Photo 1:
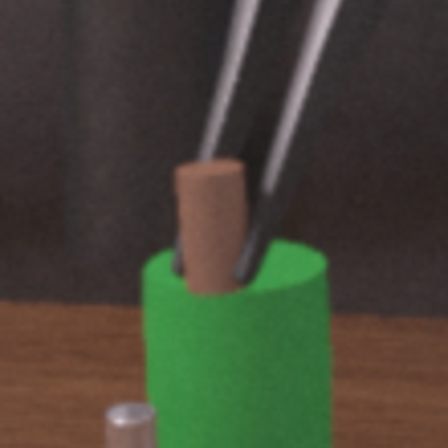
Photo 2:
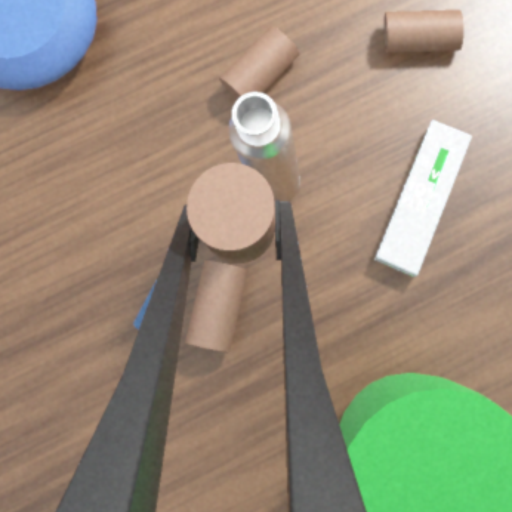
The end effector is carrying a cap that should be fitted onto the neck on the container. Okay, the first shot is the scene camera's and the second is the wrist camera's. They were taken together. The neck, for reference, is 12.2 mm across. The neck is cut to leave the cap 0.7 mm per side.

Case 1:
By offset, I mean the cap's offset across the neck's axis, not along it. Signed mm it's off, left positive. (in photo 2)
0.9 mm

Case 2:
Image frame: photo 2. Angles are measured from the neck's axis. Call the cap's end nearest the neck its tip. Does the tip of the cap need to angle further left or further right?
Further right

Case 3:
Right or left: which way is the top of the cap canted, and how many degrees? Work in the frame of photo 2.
Right, 3.5 degrees

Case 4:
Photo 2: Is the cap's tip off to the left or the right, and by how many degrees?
The left, 3.5°

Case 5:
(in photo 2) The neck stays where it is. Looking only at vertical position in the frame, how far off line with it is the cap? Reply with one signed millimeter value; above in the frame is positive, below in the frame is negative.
-33.6 mm

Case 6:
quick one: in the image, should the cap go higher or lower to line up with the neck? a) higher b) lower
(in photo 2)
a
